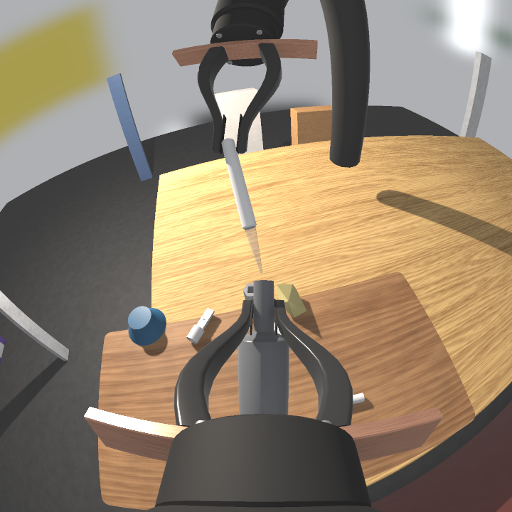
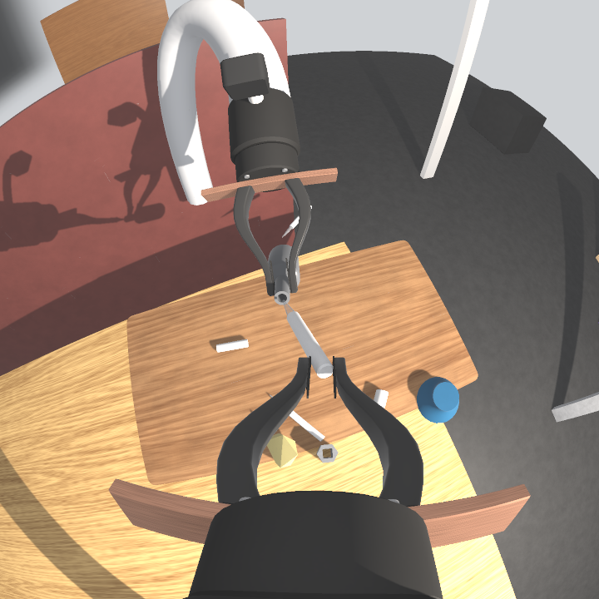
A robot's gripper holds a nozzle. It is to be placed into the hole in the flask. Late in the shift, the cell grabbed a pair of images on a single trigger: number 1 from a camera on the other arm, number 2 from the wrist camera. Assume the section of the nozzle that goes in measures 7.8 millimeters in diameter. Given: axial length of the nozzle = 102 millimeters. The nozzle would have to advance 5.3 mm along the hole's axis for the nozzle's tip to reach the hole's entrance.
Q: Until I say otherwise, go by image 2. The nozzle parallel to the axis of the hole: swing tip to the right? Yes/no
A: Yes
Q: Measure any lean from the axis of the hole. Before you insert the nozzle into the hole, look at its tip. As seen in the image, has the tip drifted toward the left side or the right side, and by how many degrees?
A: The left side, 13 degrees
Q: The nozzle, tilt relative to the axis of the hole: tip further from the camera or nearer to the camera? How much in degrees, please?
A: Further, 7°
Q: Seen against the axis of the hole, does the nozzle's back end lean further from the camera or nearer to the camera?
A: Nearer
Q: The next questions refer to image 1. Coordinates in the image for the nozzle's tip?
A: [261, 273]
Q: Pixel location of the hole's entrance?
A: [263, 281]
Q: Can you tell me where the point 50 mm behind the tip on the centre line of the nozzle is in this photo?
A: [243, 202]
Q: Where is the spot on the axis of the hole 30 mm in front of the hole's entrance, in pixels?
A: [263, 236]
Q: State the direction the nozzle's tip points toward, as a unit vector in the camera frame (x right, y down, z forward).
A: [0.25, 0.96, -0.09]
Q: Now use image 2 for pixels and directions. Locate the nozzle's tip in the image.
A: [283, 300]
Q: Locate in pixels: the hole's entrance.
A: [282, 298]
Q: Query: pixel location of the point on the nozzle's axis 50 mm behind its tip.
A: [299, 328]
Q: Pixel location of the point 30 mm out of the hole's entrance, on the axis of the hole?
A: [281, 317]
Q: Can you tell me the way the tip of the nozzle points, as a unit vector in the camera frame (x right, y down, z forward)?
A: [-0.29, -0.39, 0.87]
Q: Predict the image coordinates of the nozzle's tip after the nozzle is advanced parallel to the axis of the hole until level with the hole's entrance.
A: [283, 297]
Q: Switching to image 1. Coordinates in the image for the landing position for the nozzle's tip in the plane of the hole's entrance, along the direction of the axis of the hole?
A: [261, 281]
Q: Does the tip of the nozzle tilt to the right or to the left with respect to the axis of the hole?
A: Right
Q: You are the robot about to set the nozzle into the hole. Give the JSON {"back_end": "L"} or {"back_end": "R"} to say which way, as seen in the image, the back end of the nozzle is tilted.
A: {"back_end": "L"}
